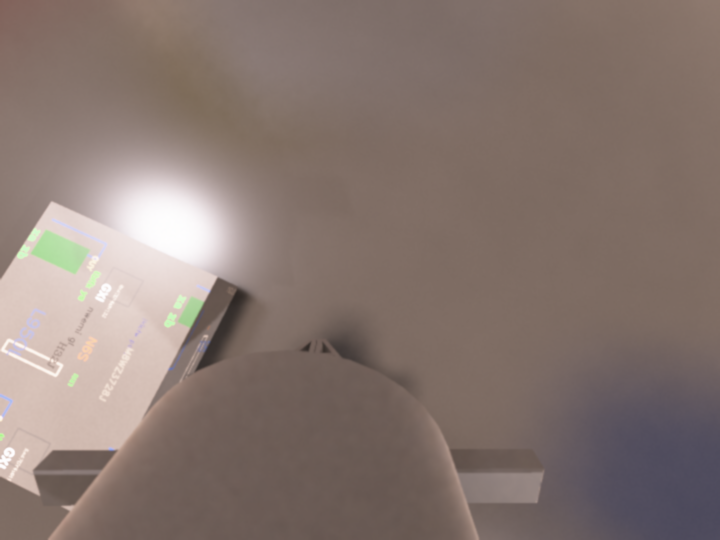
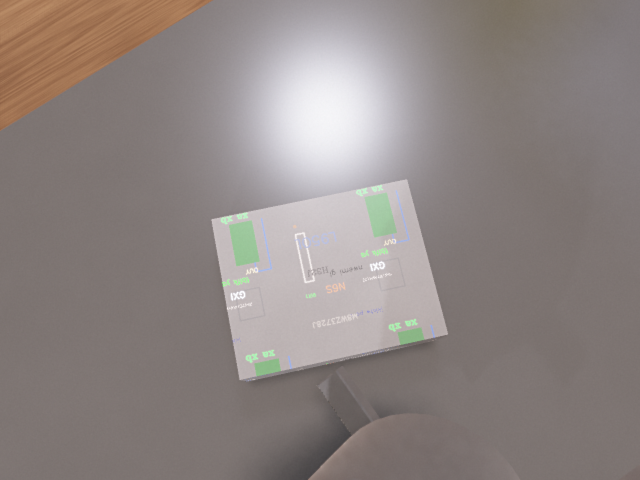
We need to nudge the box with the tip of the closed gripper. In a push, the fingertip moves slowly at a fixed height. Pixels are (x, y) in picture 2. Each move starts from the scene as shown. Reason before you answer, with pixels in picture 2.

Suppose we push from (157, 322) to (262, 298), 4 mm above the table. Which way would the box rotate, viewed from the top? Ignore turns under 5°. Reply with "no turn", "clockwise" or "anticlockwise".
Center of mass: (326, 281)
Looking along the push, its line passes 1 mm left of the center of mass.
That leaves almost no lever to turn it.
Answer: no turn

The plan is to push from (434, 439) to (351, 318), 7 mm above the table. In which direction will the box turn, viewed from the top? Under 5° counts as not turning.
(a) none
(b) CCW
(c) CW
Center of mass: (326, 281)
The line of the push goes through the center of mass.
That leaves almost no lever to turn it.
Answer: a

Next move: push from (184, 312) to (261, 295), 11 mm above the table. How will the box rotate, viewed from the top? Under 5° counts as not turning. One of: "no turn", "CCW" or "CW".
Center of mass: (326, 281)
The line of the push goes through the center of mass.
That leaves almost no lever to turn it.
Answer: no turn
